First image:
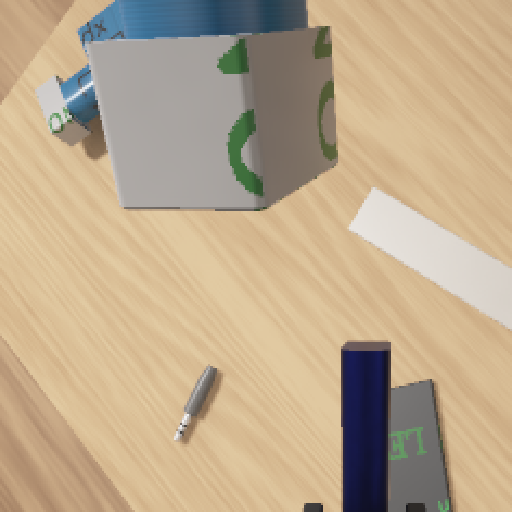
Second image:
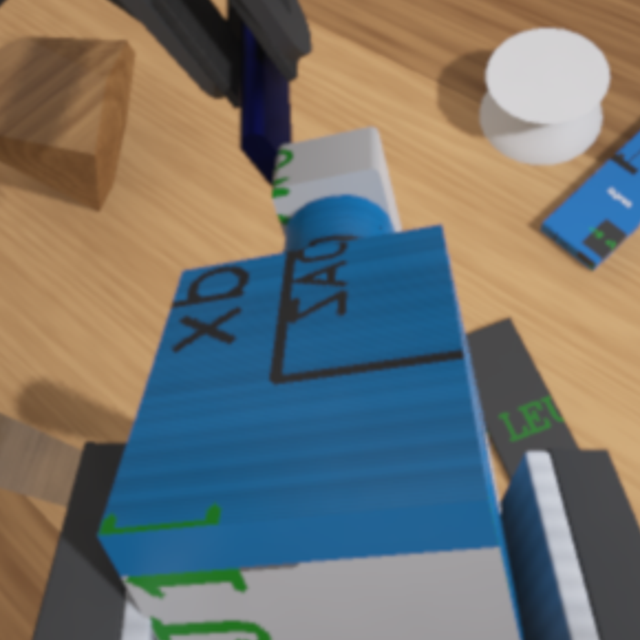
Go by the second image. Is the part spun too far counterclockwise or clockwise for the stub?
Clockwise

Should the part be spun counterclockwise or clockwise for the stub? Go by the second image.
Counterclockwise

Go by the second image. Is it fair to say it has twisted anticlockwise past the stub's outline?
No

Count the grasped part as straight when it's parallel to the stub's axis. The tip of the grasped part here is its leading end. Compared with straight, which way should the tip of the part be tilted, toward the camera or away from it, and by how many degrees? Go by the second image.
Toward the camera, 16°

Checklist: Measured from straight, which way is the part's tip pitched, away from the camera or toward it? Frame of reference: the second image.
The tip is pitched 16° away from the camera.

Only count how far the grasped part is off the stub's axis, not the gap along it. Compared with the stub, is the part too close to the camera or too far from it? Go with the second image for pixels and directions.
Too close

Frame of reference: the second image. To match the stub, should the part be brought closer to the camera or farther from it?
Farther

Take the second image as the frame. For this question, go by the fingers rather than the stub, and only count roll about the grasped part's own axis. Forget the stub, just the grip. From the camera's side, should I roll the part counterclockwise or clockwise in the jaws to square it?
clockwise

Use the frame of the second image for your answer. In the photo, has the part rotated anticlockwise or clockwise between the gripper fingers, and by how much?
It has rotated 17° anticlockwise between the fingers.

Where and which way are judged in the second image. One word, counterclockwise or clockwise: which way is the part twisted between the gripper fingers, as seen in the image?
counterclockwise

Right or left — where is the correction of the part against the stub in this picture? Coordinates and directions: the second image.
Left

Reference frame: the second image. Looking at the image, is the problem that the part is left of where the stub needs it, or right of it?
It's right of it.

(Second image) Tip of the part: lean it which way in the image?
Left
